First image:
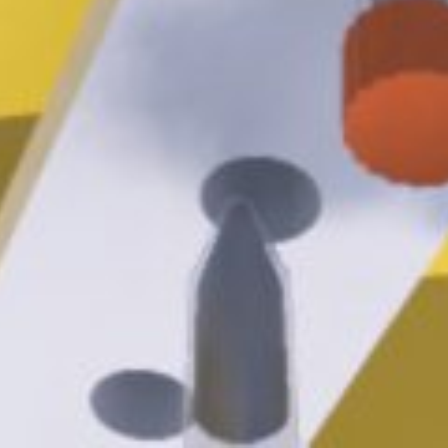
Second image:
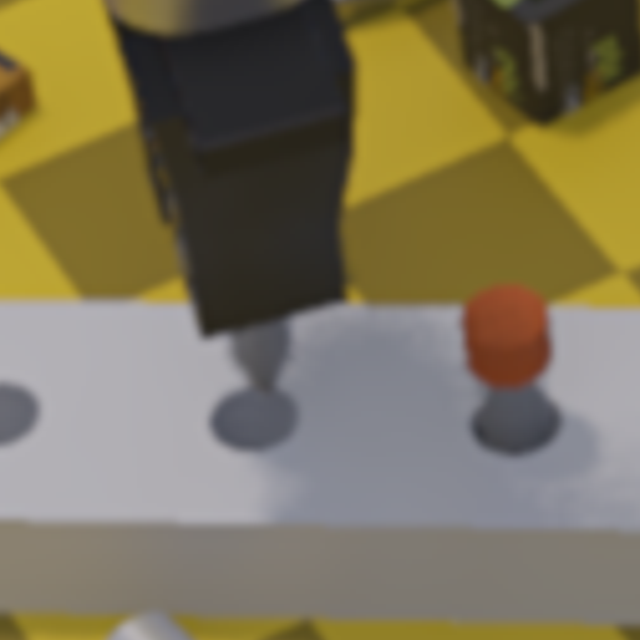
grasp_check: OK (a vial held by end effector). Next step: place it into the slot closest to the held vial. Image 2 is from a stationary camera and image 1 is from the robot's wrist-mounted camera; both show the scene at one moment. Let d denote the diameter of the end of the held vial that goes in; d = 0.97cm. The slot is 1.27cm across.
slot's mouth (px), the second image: (254, 418)
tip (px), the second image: (266, 390)
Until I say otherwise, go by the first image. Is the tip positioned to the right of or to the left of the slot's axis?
left
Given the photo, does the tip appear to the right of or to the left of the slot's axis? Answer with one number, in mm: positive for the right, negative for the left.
-2.2
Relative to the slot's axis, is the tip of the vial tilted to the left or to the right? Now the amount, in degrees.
5° left
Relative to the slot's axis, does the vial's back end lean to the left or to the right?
right
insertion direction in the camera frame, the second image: [0.08, 0.68, 0.73]
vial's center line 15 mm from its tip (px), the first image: (240, 350)
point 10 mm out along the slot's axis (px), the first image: (255, 292)
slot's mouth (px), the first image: (260, 201)
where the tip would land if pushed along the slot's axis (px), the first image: (240, 181)
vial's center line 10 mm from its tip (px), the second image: (260, 344)
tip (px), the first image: (238, 203)
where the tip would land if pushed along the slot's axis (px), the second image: (269, 403)
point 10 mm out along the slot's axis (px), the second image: (245, 368)
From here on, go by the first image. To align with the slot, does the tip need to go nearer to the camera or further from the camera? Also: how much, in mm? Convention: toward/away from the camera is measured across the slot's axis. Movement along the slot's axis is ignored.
2.5 mm further
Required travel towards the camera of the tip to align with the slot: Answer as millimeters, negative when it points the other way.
-2.5
